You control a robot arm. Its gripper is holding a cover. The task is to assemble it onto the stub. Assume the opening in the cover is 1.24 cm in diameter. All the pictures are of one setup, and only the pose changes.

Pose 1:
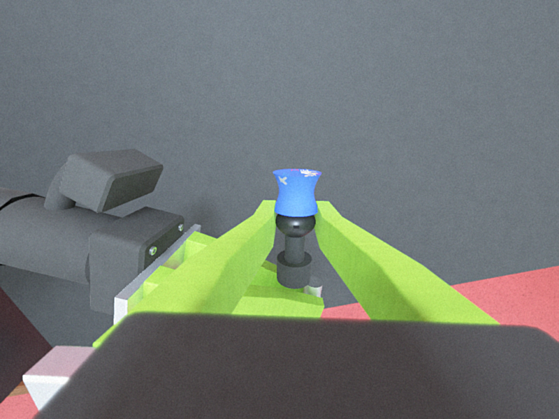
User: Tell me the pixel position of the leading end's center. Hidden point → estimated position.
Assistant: x=293, y=278
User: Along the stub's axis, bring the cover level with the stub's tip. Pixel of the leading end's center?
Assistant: x=293, y=279

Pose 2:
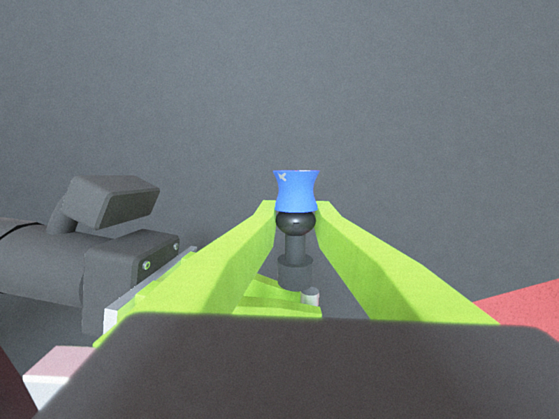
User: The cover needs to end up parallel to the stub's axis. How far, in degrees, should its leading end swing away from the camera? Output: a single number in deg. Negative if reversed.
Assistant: -3
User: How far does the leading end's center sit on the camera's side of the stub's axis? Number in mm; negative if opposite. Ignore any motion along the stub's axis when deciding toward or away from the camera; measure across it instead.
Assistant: 2
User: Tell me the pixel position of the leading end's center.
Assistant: x=295, y=281
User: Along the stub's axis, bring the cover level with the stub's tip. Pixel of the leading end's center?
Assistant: x=294, y=291

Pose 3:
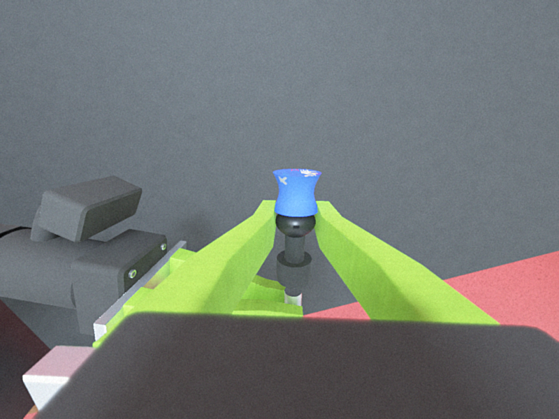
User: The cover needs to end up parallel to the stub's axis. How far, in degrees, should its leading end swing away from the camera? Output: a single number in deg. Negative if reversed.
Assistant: 0
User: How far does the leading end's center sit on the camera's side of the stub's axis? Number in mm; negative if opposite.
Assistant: 0
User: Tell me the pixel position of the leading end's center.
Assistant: x=293, y=278
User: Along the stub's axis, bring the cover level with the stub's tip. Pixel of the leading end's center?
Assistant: x=293, y=290

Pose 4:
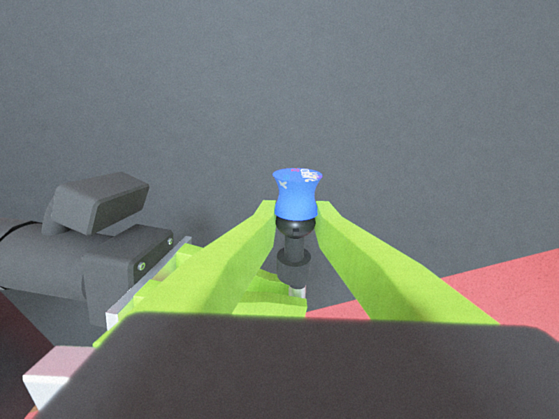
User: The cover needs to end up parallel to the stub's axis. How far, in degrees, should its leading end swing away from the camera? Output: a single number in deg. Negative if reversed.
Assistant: -6
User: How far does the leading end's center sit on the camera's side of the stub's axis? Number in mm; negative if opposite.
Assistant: 0
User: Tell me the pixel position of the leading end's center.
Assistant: x=293, y=274
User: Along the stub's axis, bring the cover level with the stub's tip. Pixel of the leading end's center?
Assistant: x=292, y=283

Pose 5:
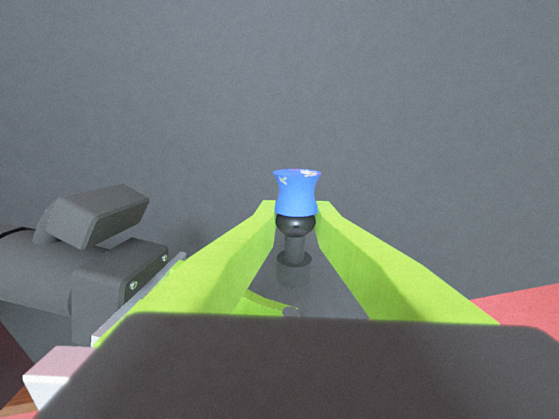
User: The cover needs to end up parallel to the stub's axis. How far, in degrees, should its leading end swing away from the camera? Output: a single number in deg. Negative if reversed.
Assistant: -3
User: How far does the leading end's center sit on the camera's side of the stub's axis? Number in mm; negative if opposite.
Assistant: -2
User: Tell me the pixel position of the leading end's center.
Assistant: x=293, y=278
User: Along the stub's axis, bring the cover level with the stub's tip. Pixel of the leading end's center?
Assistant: x=289, y=309

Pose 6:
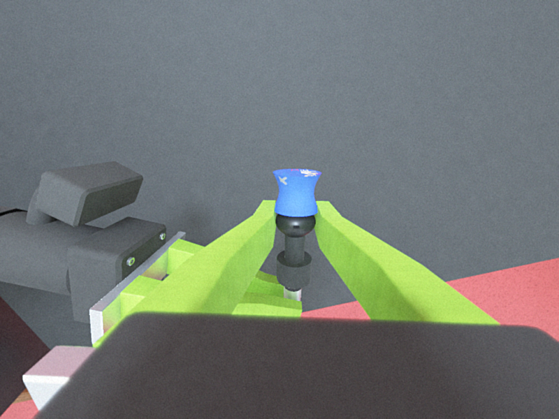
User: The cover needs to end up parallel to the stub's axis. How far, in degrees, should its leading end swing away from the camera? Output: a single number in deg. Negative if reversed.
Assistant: 0
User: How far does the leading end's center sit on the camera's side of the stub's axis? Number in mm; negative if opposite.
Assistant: 0
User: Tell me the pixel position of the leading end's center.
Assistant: x=293, y=278
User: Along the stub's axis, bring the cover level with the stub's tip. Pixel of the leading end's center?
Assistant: x=292, y=285

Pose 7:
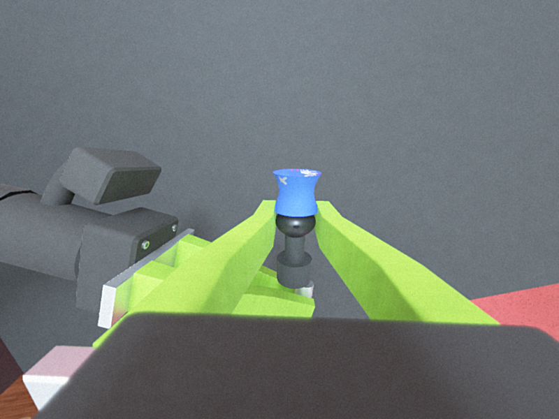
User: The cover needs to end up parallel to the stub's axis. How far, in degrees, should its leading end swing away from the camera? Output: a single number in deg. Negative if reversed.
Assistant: -7
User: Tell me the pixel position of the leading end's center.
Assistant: x=293, y=278
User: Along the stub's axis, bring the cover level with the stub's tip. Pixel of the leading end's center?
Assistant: x=293, y=281

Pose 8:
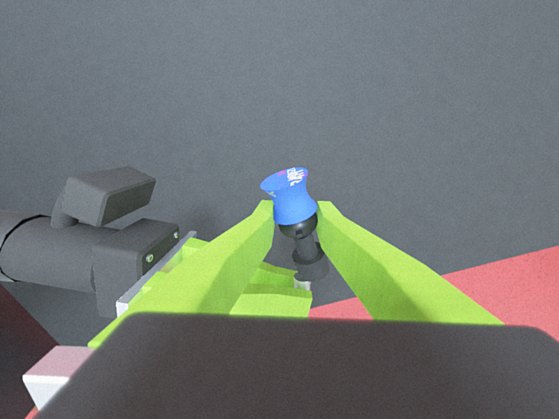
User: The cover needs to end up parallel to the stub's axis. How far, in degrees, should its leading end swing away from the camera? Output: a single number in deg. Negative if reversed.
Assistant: -13
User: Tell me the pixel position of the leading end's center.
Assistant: x=313, y=269
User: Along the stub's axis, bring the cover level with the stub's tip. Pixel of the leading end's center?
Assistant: x=313, y=276
